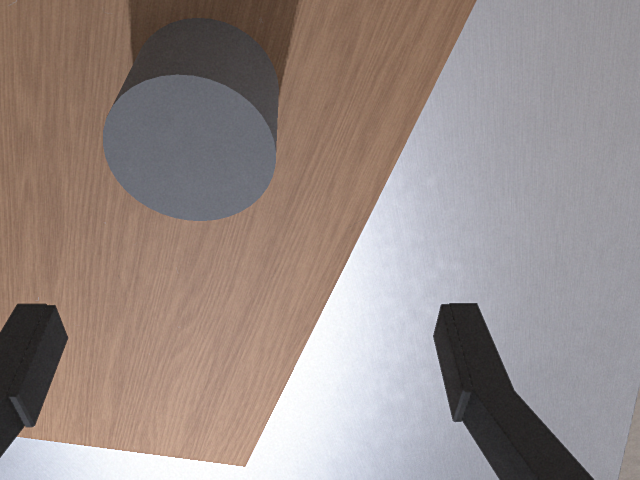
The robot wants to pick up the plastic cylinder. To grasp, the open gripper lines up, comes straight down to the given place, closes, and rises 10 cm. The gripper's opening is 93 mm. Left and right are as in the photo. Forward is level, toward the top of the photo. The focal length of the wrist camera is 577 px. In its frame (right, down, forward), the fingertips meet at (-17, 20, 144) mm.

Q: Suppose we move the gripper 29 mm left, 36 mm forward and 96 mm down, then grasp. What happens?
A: A finger catches its edge, and pushes it aside.
